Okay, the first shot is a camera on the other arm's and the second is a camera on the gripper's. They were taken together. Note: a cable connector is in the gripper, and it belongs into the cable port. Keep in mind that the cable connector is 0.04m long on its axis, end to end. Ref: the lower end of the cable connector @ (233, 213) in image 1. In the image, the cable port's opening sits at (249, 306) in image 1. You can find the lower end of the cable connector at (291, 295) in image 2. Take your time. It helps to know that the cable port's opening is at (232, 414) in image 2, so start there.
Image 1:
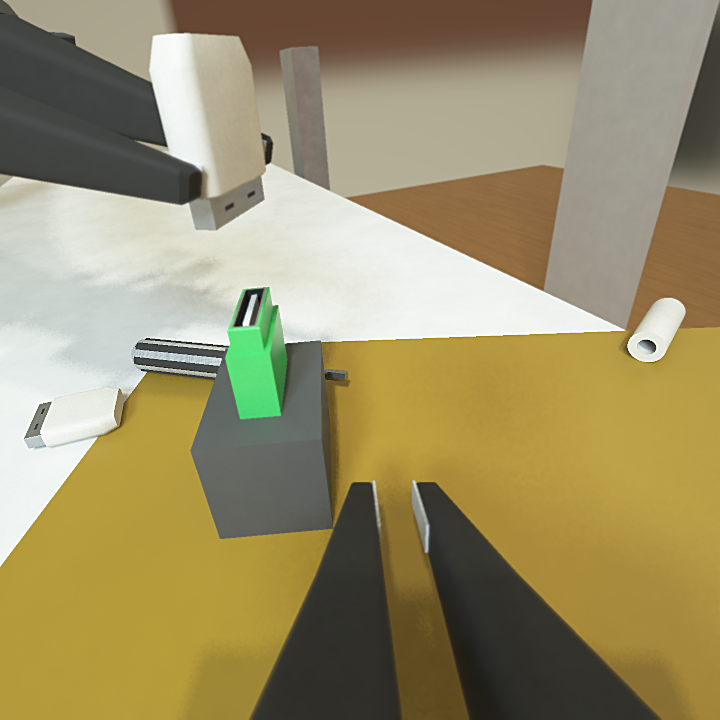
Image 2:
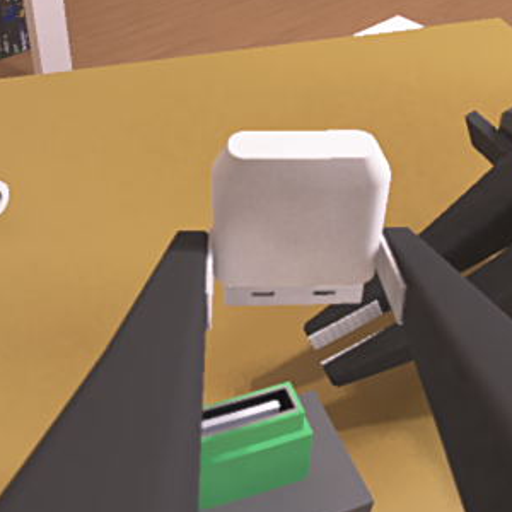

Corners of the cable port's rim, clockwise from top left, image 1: (245, 290), (264, 288), (254, 325), (233, 327)
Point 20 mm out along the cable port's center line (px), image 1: (238, 250)
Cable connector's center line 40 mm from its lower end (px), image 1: (199, 37)
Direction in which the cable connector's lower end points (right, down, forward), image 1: [0.05, 0.84, 0.55]
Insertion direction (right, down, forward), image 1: [0.07, 0.85, 0.53]
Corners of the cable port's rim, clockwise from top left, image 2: (168, 419), (285, 387), (295, 408), (176, 442)
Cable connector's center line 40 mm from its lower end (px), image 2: (303, 145)
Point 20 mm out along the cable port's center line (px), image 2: (231, 367)
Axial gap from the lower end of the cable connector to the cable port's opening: 35.1 mm
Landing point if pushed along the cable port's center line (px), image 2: (285, 386)
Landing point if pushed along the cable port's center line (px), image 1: (255, 325)
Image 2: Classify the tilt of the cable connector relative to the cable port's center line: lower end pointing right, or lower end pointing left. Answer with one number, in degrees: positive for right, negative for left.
-1
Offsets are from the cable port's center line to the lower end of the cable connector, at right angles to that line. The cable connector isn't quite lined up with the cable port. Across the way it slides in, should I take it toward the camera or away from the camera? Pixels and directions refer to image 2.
toward
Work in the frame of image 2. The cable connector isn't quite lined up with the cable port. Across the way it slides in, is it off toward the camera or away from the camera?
away
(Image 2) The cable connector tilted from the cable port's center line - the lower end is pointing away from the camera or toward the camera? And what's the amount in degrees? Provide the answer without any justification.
Toward, 1°
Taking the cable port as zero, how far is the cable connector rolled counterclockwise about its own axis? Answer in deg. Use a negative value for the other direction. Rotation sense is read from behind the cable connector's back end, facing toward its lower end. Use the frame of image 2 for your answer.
-18
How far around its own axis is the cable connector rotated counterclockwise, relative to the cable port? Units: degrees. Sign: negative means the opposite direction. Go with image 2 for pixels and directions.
-18
